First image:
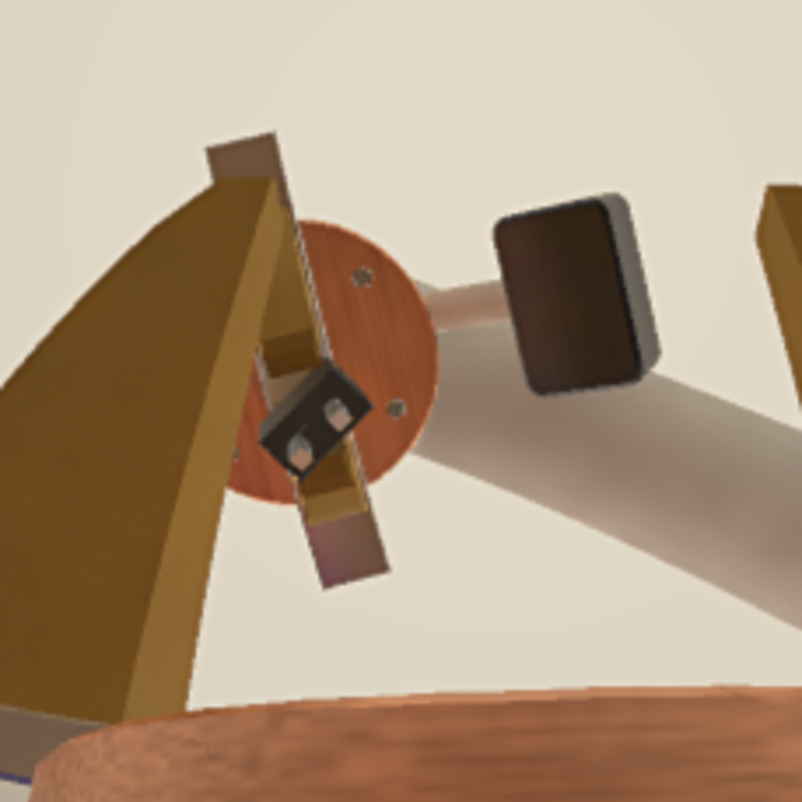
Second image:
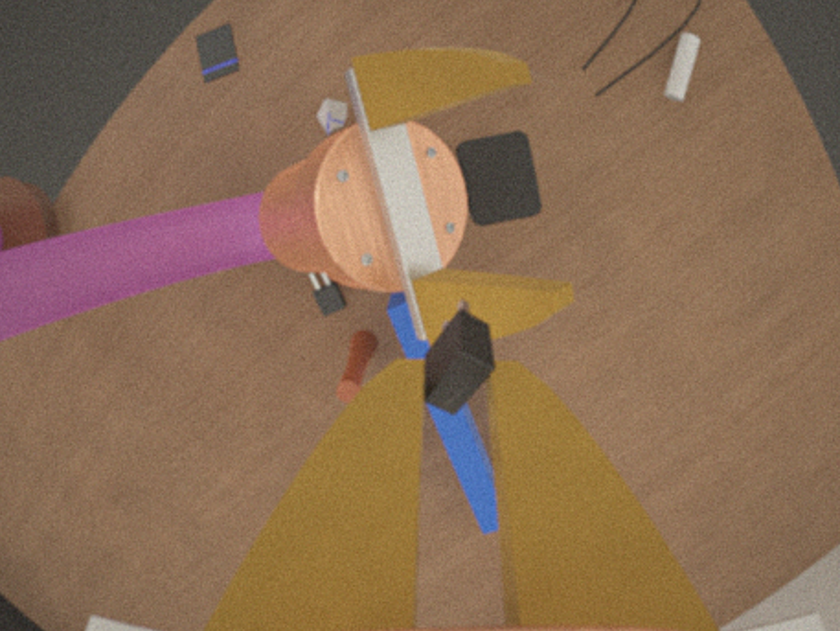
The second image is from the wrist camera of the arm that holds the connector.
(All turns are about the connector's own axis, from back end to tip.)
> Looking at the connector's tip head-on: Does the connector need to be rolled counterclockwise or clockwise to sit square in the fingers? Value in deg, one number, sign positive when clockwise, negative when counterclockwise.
31
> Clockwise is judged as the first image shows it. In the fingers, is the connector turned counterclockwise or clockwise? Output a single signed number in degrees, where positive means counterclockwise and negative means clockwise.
31
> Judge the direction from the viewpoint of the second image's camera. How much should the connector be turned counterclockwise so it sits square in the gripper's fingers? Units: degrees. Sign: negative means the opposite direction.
31
